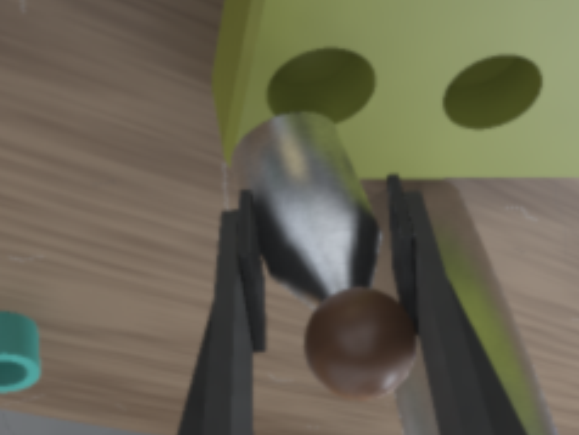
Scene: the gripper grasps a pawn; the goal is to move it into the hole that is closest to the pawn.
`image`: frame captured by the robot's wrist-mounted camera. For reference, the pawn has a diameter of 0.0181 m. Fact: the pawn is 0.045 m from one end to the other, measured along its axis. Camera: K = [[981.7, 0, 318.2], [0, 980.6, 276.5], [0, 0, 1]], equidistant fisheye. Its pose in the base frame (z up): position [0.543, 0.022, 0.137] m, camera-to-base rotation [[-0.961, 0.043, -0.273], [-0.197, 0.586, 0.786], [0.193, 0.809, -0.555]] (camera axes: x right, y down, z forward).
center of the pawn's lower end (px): [283, 147]
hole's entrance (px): [321, 89]
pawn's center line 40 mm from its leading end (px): [367, 362]
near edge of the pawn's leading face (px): [275, 116]
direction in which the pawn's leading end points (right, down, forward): [-0.31, -0.83, 0.47]
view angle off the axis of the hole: 45.7 degrees
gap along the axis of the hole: 12 mm
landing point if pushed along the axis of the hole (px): [271, 96]
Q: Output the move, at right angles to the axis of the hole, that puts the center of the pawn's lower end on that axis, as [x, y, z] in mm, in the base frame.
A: [-8.4, -1.6, 0.0]
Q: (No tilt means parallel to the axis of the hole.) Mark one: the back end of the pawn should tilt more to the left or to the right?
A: left
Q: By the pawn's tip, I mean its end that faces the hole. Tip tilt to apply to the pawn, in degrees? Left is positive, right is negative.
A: -6.3°
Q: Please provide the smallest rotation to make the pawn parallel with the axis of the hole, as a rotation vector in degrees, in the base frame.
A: [3, 8, 0]
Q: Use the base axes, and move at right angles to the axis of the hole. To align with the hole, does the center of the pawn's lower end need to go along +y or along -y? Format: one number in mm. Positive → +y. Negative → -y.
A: -2
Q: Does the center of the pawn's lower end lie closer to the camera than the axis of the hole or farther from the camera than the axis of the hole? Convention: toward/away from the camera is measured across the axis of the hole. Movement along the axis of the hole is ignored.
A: closer
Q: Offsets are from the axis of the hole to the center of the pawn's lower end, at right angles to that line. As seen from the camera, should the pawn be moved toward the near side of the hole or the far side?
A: far
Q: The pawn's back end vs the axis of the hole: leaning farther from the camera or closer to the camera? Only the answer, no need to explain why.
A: farther
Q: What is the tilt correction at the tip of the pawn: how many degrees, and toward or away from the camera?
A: 5.8° away from the camera
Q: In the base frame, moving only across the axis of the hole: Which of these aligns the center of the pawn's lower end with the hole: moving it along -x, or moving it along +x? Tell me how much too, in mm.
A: -x, 8 mm
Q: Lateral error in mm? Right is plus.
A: -8 mm
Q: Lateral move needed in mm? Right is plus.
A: 8 mm
